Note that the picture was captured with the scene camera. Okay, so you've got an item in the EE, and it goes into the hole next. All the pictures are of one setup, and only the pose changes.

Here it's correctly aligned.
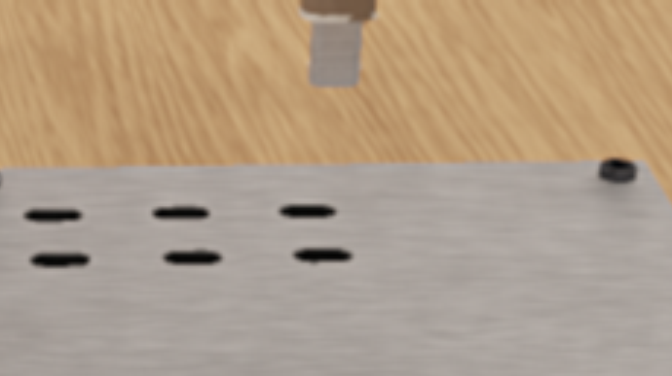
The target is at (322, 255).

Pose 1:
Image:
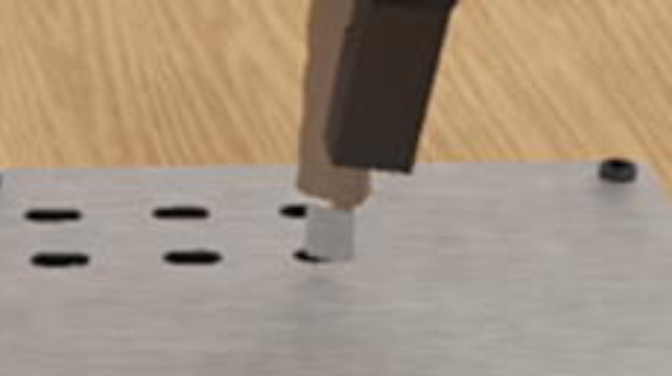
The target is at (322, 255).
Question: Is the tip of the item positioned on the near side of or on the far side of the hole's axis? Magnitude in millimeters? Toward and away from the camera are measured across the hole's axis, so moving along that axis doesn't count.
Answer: Near side, 4.2 mm

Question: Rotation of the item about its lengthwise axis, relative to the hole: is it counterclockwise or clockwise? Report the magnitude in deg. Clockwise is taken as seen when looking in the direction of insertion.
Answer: Clockwise, 30°

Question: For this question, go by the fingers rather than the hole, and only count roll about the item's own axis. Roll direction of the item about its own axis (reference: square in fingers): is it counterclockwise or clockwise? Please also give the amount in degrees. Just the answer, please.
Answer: Clockwise, 30°

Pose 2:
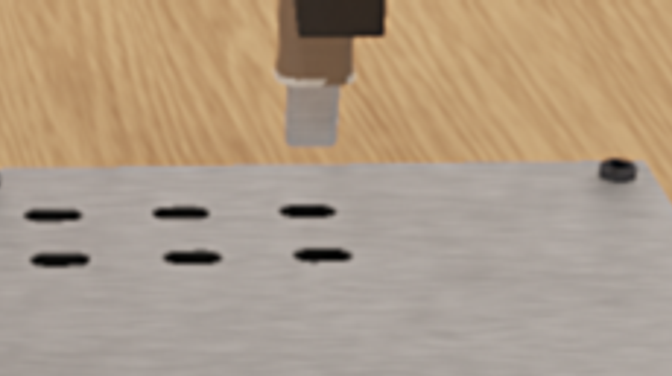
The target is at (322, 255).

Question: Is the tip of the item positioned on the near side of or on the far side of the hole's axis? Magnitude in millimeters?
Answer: Near side, 11.8 mm

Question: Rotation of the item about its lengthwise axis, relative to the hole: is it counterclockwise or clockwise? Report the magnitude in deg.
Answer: Clockwise, 4°
